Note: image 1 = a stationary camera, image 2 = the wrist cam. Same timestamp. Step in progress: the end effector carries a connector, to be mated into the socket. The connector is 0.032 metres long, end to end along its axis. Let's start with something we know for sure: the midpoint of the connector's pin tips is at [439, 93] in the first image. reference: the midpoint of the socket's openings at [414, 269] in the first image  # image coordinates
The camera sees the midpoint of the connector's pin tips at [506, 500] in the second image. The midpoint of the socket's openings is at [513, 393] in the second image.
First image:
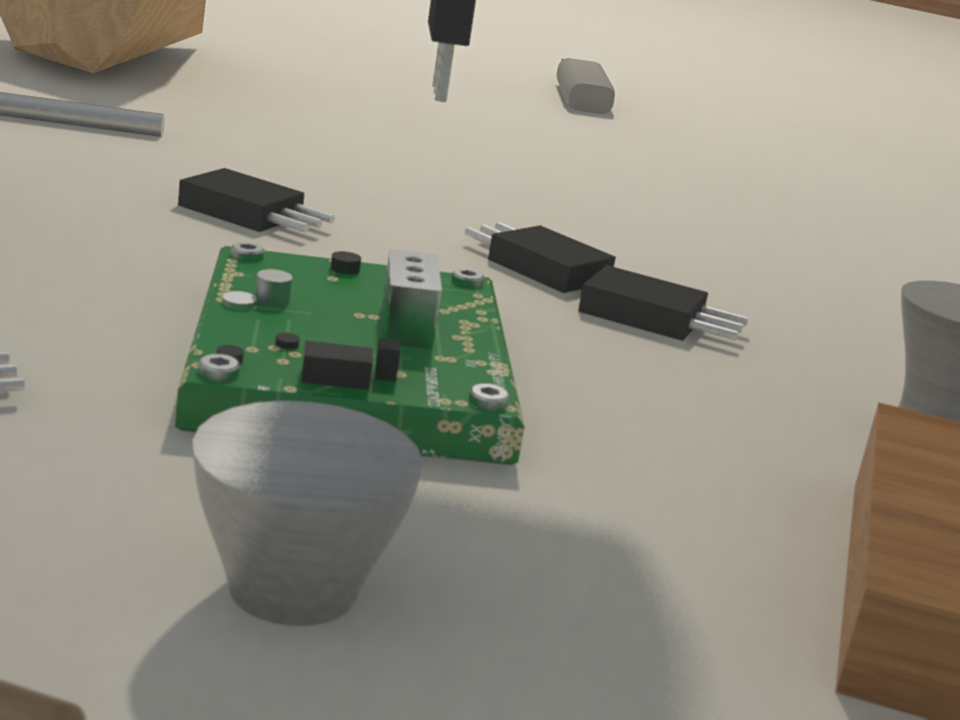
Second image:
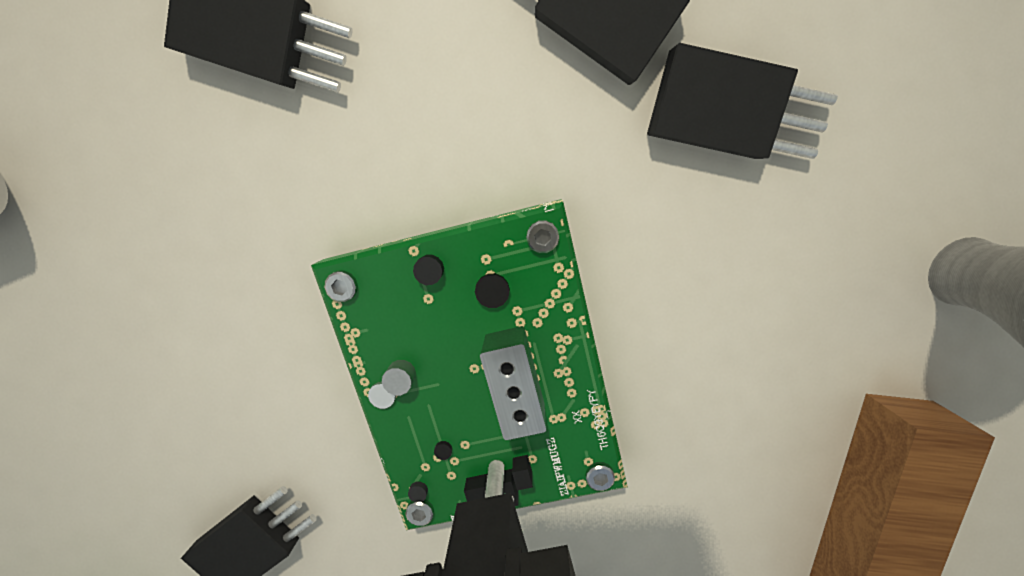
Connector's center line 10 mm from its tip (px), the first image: [448, 32]
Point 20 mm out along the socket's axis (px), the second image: [509, 453]
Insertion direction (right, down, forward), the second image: [0.03, -0.25, 0.97]
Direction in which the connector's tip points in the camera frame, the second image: [0.03, -0.25, 0.97]
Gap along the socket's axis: 30.6 mm
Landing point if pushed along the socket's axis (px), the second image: [513, 393]
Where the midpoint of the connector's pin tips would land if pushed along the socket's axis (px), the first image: [414, 269]
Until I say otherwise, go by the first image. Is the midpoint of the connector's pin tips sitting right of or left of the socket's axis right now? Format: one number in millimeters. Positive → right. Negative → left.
0.0
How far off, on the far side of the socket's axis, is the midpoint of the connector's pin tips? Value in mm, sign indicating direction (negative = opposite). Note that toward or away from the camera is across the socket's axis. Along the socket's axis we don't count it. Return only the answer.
0.0
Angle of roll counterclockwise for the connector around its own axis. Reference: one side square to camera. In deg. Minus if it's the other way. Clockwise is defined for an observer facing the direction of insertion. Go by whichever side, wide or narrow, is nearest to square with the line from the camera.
4.2
